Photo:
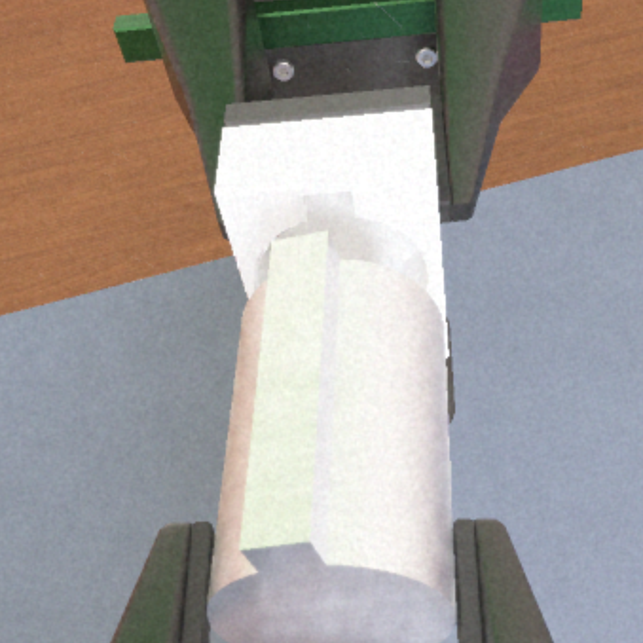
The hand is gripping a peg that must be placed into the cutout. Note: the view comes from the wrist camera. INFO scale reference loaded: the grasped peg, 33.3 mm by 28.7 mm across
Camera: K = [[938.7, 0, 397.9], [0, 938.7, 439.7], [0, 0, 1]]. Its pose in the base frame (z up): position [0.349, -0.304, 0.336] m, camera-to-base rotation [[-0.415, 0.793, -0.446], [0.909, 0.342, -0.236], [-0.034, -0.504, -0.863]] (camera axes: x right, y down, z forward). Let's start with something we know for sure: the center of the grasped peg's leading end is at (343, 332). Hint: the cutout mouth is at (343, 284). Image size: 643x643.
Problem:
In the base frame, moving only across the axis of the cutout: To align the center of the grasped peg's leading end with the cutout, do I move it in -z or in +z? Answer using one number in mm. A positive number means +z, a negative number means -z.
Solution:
-14.9
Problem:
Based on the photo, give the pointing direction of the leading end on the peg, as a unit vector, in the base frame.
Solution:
[-0.91, -0.42, -0.08]
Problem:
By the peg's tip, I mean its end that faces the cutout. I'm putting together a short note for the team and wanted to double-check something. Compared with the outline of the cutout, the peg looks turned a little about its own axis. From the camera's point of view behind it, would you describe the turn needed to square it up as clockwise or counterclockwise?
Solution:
Clockwise
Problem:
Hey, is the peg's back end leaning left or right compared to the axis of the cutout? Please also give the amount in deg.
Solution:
left, 1°
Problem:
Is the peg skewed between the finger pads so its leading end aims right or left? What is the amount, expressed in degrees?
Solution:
right, 2°
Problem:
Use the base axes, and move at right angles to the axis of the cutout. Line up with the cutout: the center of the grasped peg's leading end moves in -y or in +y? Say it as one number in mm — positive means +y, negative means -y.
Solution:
-0.8
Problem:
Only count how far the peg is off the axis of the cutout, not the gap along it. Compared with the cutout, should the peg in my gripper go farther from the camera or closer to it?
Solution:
It should go farther from the camera.
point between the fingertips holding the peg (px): (334, 528)
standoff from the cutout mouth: 24.1 mm
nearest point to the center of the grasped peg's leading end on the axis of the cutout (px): (342, 397)
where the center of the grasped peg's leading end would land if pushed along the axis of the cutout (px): (344, 217)
